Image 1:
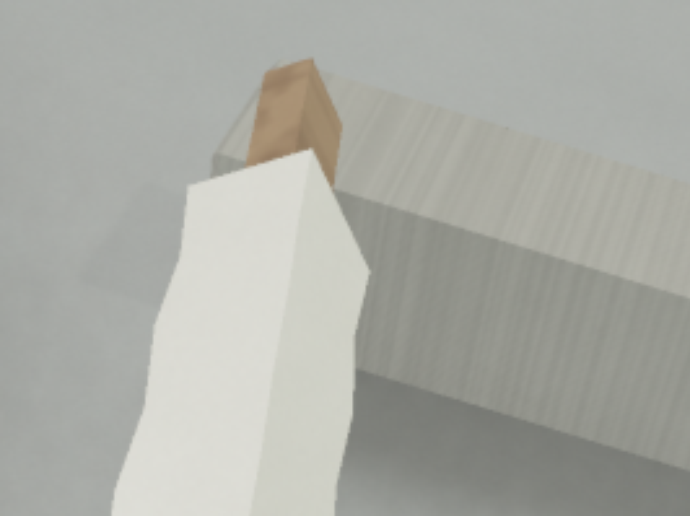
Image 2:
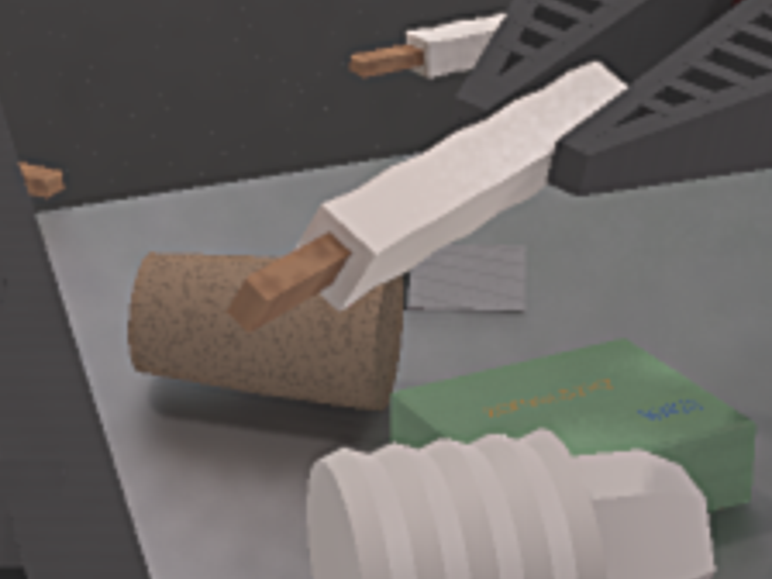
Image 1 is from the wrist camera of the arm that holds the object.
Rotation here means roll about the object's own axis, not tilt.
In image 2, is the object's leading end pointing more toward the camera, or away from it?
toward

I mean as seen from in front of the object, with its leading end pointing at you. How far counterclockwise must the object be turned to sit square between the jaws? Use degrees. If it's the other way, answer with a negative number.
+19
